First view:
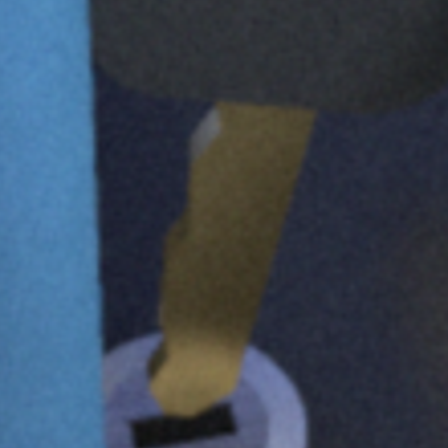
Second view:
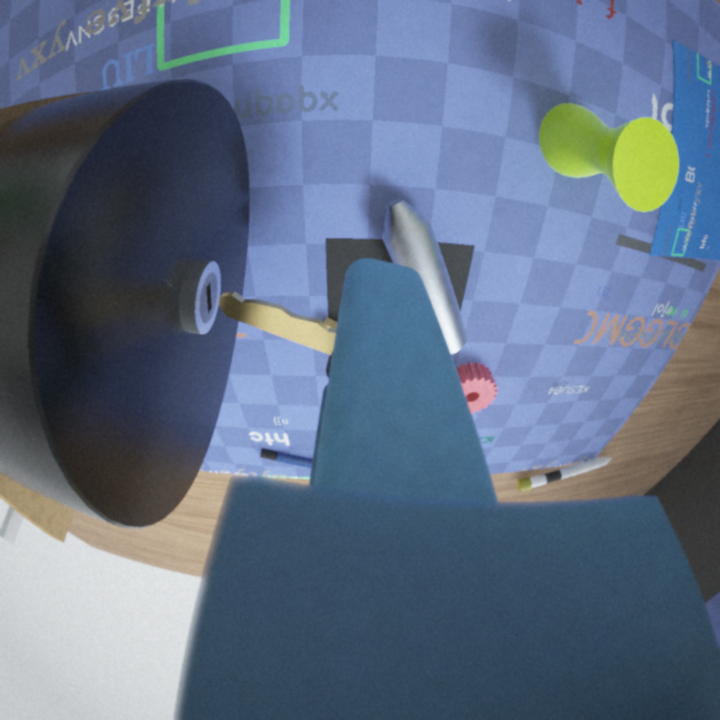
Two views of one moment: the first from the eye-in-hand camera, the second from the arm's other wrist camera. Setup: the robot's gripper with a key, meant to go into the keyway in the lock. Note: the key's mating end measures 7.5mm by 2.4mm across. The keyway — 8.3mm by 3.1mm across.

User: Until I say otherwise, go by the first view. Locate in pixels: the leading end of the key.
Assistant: (177, 400)
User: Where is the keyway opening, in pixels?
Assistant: (183, 427)
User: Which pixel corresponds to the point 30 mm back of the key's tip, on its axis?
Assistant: (254, 113)
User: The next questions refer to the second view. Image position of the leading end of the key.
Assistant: (220, 298)
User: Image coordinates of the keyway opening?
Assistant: (209, 297)
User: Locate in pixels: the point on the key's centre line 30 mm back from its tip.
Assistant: (327, 338)
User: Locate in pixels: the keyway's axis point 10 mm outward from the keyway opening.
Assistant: (244, 302)
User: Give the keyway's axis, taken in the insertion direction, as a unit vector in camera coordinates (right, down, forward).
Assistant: [-0.98, -0.15, -0.16]
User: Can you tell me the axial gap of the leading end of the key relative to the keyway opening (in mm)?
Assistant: 4 mm
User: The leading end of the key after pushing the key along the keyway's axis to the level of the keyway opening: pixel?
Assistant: (208, 297)
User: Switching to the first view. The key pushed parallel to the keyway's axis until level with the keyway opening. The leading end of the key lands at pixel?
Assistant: (178, 433)
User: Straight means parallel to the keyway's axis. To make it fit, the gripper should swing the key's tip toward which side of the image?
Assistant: Right
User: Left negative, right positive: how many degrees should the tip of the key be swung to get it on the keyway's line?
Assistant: 11°
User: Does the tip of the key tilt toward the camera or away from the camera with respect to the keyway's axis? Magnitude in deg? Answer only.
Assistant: Away, 4 degrees
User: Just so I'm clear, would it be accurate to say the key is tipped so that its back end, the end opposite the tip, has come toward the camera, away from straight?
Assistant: Yes
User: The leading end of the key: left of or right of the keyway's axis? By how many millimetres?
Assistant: 0 mm
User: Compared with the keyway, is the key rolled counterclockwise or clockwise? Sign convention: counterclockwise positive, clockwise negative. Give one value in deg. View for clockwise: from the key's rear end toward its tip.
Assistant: -7
